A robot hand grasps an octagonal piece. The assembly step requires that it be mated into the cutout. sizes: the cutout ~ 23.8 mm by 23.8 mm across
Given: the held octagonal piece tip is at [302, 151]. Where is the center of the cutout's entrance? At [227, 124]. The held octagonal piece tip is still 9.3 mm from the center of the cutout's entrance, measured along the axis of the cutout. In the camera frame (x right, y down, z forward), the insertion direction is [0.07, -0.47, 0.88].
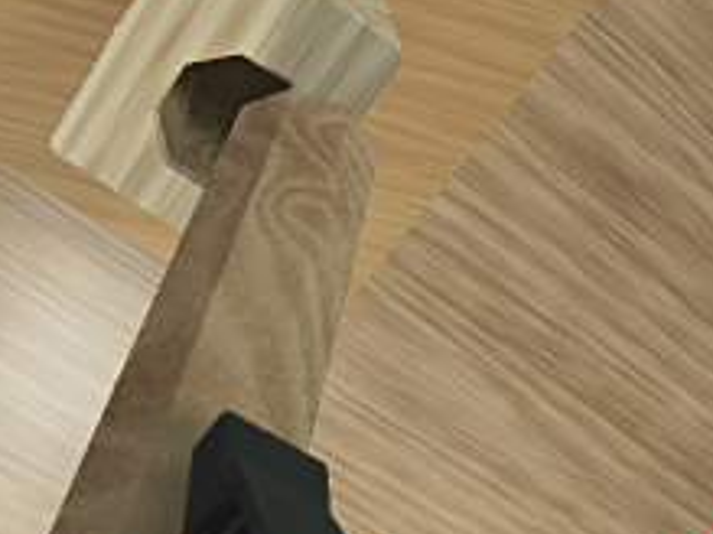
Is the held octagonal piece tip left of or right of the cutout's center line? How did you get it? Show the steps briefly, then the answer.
Tip at [302, 151], cutout at [227, 124]
Gap along the axis ≈ 9.3 mm
Pushed straight in, it lands at [302, 132]
Its miss has a component of 75.8 px right
Scale that way ≈ 5.73 px/mm
Offset = 75.8 / 5.73 = 13.2 mm
Answer: right

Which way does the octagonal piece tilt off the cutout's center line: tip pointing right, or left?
right

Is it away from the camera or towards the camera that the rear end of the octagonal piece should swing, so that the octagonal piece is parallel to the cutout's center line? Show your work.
If it were straight, the octagonal piece would be seen about 21° from end-on
It's seen about 36° from end-on
Its rear end leans 36 - 21 = 15° away from the camera, so its tip points towards the camera
Answer: towards
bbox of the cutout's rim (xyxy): [157, 56, 298, 188]
